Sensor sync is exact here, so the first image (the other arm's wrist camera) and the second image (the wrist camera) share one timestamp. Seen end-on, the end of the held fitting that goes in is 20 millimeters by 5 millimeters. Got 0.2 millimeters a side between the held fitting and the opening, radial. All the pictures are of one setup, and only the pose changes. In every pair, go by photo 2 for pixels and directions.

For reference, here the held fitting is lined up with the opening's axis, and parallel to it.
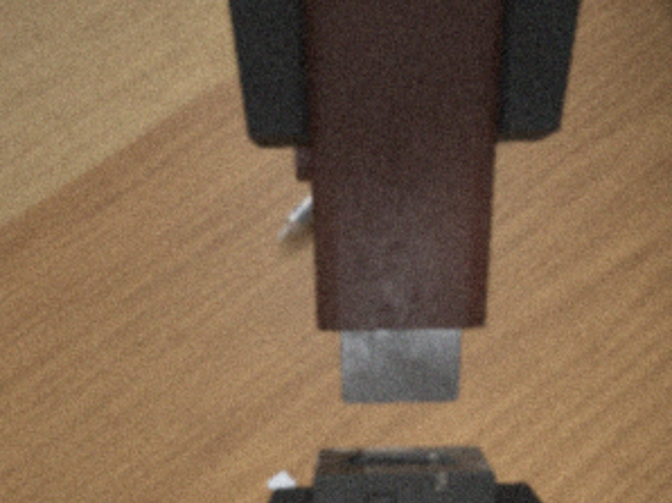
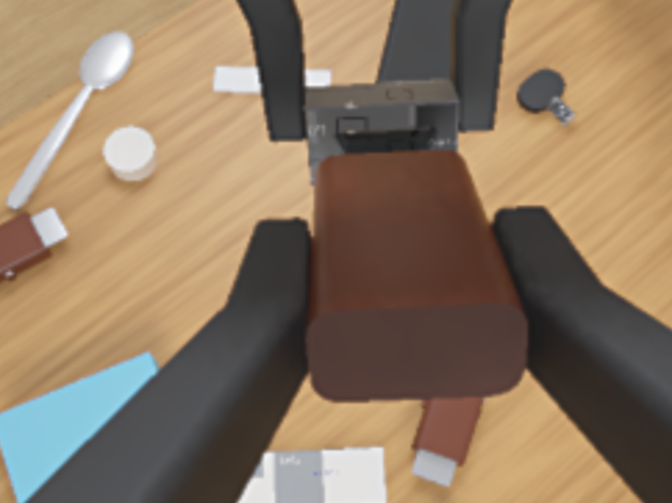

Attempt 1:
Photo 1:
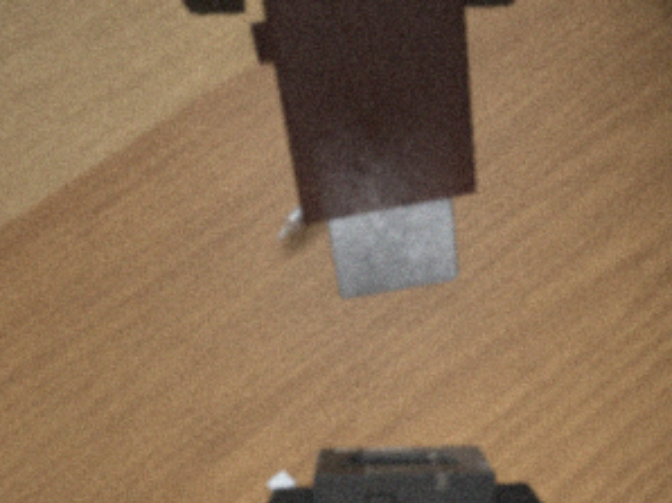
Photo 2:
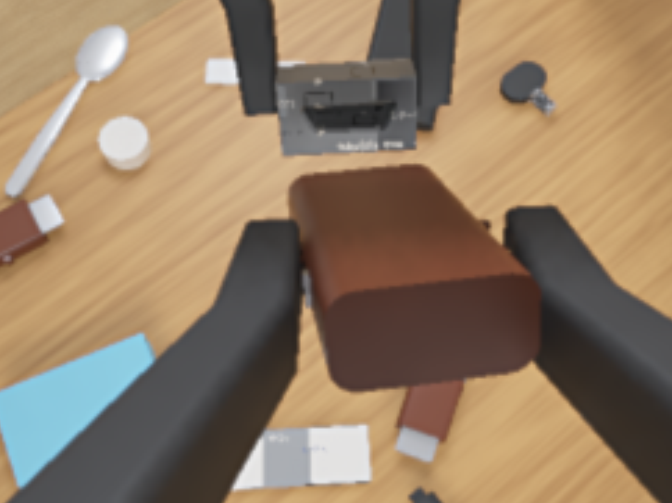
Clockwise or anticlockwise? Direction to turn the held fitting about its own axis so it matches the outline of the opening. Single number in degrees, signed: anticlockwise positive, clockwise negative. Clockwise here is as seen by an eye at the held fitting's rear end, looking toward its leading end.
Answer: 0.0
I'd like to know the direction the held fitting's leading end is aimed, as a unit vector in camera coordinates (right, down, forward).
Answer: [-0.14, -0.39, 0.91]
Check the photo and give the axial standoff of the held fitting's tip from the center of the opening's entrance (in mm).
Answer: 28.8 mm
